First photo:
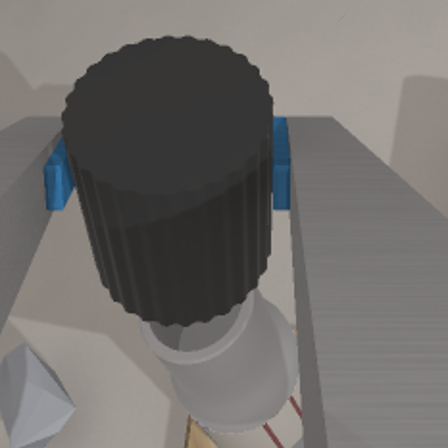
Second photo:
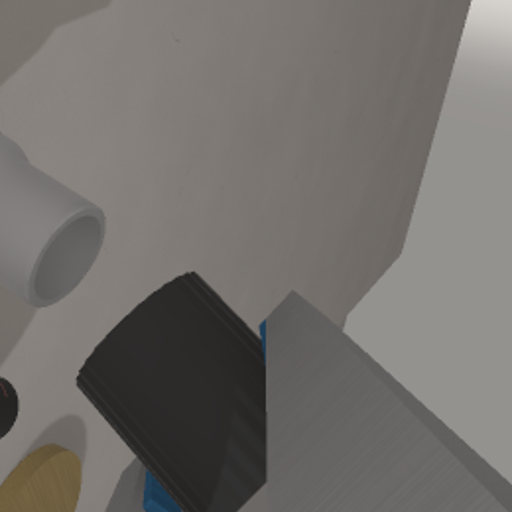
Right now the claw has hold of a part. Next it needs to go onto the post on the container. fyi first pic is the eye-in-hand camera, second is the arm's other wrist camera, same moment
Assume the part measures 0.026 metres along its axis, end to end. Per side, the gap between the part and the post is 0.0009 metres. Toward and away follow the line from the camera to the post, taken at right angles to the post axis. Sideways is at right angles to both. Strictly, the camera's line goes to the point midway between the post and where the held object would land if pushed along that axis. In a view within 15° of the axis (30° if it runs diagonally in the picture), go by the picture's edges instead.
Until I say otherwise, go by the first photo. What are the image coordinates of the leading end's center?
(183, 242)
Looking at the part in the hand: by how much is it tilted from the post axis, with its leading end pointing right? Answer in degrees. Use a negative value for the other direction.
-13
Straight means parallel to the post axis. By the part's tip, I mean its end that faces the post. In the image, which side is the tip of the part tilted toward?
Left
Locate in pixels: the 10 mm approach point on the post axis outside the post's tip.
(172, 267)
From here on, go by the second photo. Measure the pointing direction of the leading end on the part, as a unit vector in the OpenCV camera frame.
[-0.68, -0.67, 0.31]
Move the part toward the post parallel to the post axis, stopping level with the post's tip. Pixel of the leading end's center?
(61, 276)
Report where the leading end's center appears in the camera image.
(138, 329)
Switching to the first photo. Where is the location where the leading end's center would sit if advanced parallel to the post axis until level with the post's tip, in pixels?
(216, 294)
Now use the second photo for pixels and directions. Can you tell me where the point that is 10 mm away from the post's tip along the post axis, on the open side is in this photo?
(120, 292)
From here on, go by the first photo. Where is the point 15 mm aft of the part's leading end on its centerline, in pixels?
(175, 172)
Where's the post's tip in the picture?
(195, 301)
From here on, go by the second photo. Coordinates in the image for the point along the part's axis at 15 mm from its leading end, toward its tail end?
(211, 409)
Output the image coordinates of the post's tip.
(68, 257)
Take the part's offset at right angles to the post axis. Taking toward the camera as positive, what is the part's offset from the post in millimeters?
-1.6 mm
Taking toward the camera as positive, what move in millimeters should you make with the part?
1.6 mm
